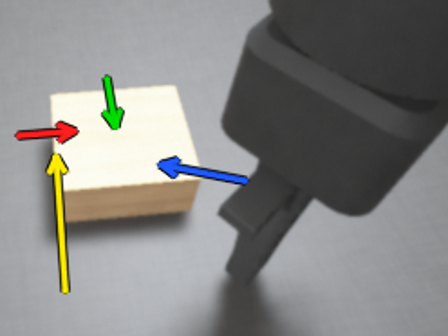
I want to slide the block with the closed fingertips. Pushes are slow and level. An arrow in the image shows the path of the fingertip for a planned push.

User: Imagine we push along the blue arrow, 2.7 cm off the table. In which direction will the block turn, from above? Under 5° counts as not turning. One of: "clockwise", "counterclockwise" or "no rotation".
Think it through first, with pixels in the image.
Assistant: The push goes from (245, 180) to (161, 164).
In the image, it goes mostly left.
The center of mass is at (119, 151). Projected to the push's height, it's at (120, 139).
The push's line passes below the center of mass.
Pushing left, below the center of mass, turns it clockwise.
Answer: clockwise
